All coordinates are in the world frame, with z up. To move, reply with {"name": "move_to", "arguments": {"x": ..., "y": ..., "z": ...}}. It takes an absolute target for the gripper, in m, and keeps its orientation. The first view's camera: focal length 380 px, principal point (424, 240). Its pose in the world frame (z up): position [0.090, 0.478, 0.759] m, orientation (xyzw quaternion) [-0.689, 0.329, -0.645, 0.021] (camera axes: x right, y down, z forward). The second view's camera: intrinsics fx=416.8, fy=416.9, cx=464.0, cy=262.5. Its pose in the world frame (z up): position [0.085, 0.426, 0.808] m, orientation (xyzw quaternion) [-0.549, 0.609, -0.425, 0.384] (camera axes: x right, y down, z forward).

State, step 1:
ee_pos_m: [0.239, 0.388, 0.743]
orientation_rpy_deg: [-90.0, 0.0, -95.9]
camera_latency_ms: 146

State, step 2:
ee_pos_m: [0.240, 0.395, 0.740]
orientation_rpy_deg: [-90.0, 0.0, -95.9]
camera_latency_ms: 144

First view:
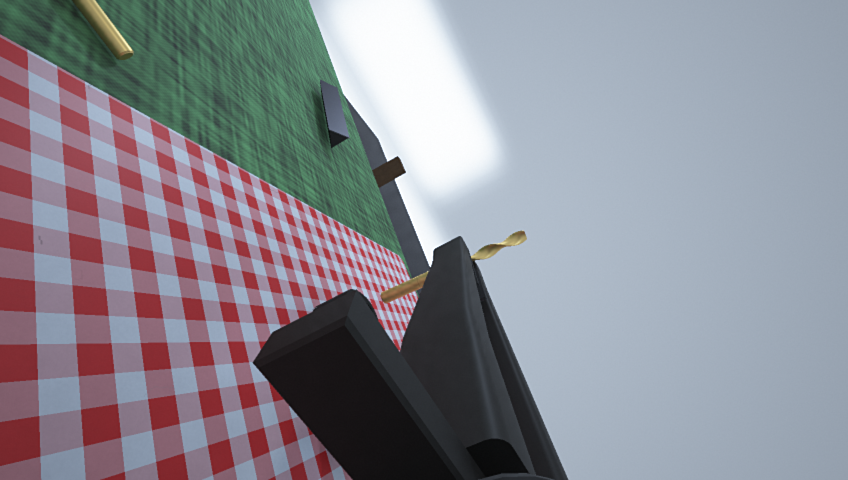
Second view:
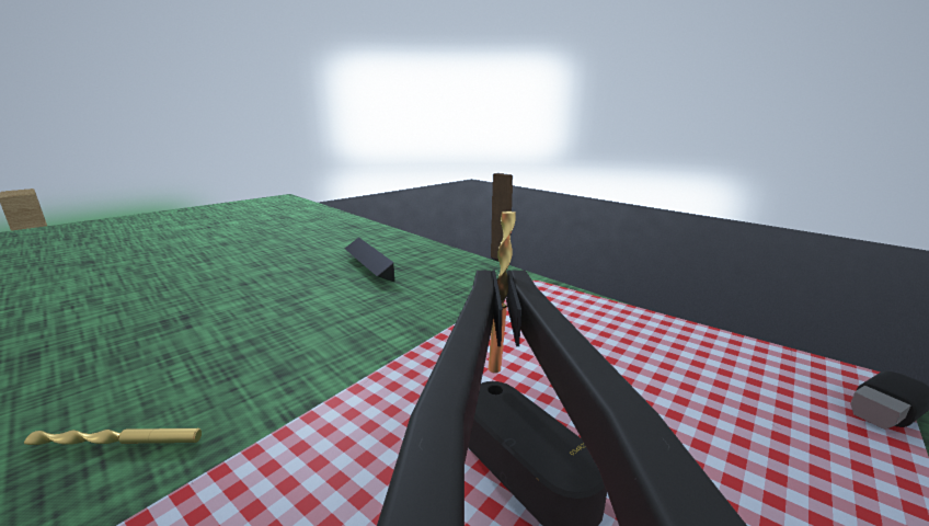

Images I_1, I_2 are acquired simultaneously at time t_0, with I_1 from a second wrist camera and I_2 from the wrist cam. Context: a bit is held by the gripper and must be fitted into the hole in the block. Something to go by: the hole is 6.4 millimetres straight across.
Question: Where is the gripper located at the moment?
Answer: [0.240, 0.395, 0.740]
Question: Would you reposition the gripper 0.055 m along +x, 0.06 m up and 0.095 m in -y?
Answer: {"name": "move_to", "arguments": {"x": 0.295, "y": 0.300, "z": 0.800}}
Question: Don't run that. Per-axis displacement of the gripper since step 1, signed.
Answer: [0.001, 0.007, -0.003]
